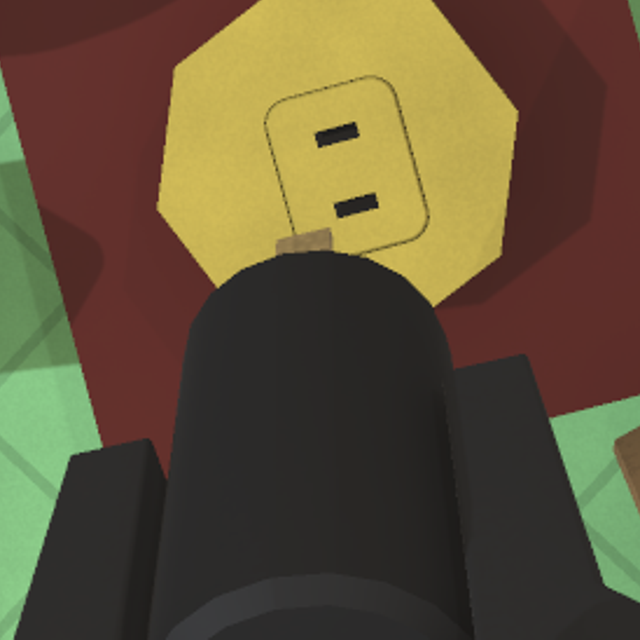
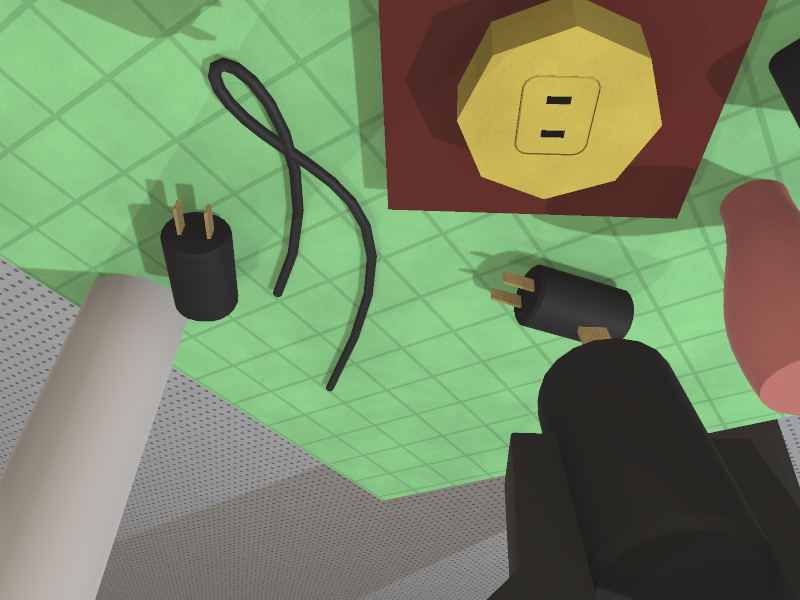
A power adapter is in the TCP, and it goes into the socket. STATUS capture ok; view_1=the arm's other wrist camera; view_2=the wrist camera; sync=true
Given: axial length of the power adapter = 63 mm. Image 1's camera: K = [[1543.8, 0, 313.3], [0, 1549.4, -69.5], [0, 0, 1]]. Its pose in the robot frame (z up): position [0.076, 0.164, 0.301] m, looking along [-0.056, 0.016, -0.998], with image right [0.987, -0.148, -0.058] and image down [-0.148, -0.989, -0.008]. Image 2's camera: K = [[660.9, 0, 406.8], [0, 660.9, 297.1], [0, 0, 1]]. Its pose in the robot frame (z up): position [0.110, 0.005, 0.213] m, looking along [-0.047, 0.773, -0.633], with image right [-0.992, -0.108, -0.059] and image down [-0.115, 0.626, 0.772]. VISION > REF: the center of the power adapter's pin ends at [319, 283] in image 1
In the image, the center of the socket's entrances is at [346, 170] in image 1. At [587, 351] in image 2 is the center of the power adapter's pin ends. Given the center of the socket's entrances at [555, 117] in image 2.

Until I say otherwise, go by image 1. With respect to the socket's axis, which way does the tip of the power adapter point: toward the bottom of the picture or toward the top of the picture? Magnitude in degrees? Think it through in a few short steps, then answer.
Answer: Tip at [319, 283]
50 mm back along its center line: [320, 611]
If it were straight, that would be at [286, 415]
The difference has a component of 210.3 px toward the bottom of the picture
At about 11.91 px/mm, that's 210.3 / 11.91 = 17.7 mm
Its back end leans asin(17.7 / 50) = 21° that way, so its tip points toward the top of the picture
Answer: 21° up

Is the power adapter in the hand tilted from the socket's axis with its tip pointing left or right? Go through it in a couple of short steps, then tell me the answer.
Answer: Tip at [319, 283]
50 mm back along its center line: [320, 611]
If it were straight, that would be at [286, 415]
The difference has a component of 31.9 px right
At about 11.81 px/mm, that's 31.9 / 11.81 = 2.7 mm
Its back end leans asin(2.7 / 50) = 3° that way, so its tip points left
Answer: Left

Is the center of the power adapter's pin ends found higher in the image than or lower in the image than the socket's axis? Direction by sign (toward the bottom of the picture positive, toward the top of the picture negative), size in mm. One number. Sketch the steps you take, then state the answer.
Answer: Tip at [319, 283], socket at [346, 170]
Gap along the axis ≈ 90.7 mm
Pushed straight in, it lands at [347, 168]
Its miss has a component of 1.3 px toward the top of the picture
Scale that way ≈ 5.76 px/mm
Offset = 1.3 / 5.76 = 0.2 mm
Answer: -0.2
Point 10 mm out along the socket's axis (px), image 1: [344, 178]
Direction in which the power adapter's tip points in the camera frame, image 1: [0.00, -0.35, 0.94]
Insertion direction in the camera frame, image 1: [0.06, 0.01, 1.00]
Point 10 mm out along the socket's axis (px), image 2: [558, 136]
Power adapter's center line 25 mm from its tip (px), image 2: [614, 423]
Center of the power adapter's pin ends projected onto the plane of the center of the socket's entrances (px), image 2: [555, 118]
